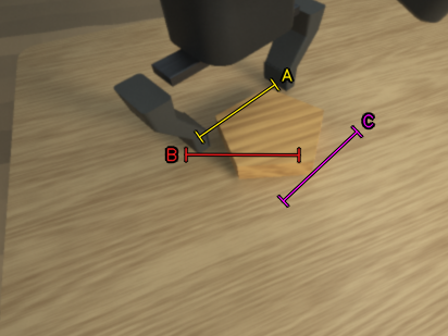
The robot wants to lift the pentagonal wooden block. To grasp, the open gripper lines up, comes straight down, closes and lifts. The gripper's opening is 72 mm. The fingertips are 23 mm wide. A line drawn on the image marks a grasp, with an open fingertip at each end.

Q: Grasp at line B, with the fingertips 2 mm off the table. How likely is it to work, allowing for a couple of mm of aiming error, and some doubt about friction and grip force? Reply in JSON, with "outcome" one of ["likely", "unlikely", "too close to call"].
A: {"outcome": "unlikely"}
